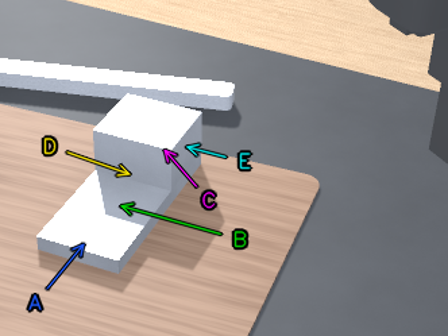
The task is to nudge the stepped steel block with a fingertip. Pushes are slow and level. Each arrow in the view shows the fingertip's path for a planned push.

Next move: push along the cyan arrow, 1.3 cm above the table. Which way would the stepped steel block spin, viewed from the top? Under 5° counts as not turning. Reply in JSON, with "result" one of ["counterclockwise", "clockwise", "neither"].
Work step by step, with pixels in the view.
The push goes from [226, 157] to [187, 147].
In the view, it goes mostly left.
The center of mass is at [137, 166]. Projected to the push's height, it's at [137, 171].
The push's line passes above the center of mass.
Pushing left, above the center of mass, turns it counterclockwise.
Answer: {"result": "counterclockwise"}
